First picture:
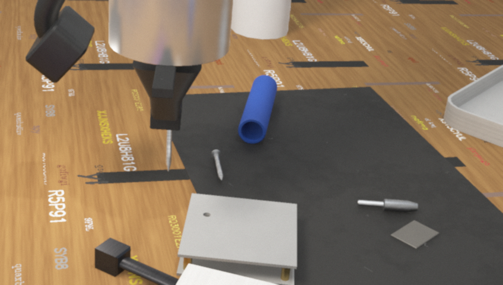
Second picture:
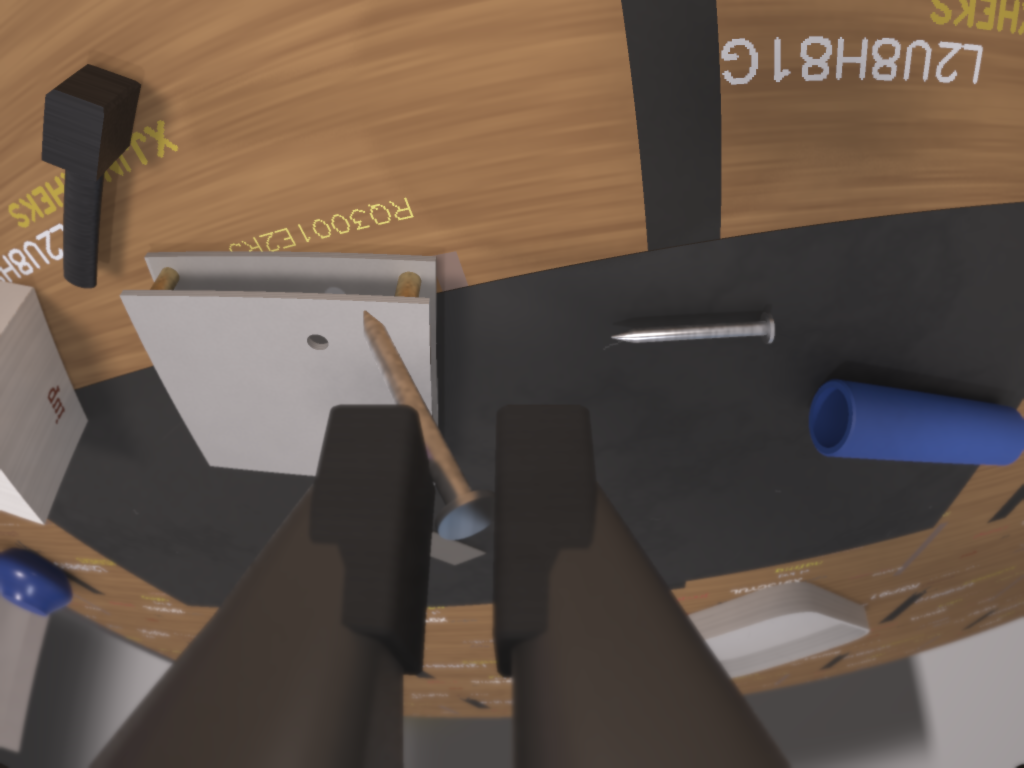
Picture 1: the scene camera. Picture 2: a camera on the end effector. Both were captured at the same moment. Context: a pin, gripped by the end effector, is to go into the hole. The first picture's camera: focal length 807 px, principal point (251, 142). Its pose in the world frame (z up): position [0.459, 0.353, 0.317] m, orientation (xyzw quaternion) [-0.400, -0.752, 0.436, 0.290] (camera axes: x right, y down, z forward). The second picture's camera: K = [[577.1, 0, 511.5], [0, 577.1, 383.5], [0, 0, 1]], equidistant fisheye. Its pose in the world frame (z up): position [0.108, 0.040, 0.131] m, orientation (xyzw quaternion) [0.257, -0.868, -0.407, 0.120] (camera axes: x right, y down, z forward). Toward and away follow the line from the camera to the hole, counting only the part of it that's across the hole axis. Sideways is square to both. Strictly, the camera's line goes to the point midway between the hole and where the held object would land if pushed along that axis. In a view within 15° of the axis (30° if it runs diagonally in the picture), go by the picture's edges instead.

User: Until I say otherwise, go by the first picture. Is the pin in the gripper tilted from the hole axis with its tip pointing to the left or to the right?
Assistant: Right
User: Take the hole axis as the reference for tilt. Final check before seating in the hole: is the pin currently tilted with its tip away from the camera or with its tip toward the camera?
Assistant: It is tilted with its tip 27° toward the camera.
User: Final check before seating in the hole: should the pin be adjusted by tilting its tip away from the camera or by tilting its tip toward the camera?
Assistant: It should be adjusted by tilting its tip 27° away from the camera.
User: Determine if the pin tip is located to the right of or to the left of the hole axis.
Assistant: Left
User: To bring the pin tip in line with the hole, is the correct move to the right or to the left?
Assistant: Right
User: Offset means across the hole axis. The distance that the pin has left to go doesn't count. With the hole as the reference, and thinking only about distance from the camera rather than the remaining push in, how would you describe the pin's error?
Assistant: Further from the camera than the target
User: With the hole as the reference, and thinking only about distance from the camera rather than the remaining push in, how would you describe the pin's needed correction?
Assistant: Closer to the camera
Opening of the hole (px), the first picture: (206, 214)
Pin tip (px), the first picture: (168, 171)
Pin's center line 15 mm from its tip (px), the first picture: (168, 147)
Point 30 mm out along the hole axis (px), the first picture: (210, 172)
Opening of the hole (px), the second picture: (317, 342)
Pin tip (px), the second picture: (364, 311)
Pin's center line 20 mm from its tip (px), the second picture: (410, 403)
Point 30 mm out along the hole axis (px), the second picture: (283, 465)
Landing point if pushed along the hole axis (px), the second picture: (384, 238)
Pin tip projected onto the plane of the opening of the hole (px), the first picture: (167, 196)
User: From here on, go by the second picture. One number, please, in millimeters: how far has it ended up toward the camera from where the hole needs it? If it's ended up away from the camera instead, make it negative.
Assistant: +31 mm
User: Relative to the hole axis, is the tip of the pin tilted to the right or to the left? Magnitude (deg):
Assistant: 24 deg left
